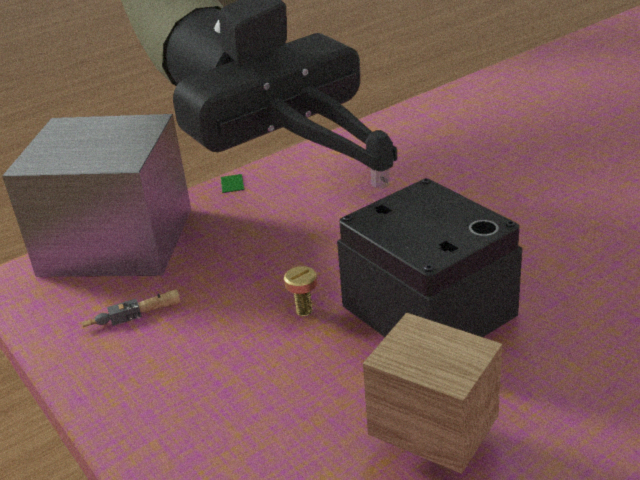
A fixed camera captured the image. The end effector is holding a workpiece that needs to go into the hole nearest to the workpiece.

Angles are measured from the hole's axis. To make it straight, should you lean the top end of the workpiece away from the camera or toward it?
away

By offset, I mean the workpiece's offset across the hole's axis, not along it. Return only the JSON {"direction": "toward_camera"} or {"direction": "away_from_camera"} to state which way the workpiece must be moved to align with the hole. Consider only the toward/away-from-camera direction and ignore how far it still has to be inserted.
{"direction": "toward_camera"}

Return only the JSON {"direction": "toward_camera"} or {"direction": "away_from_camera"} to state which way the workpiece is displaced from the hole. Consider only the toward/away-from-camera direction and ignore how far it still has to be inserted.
{"direction": "away_from_camera"}

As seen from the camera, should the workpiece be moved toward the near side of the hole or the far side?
near

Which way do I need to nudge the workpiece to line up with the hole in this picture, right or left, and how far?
Right, 1.4 mm

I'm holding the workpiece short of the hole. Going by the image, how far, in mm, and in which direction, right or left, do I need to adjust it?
1.4 mm, right
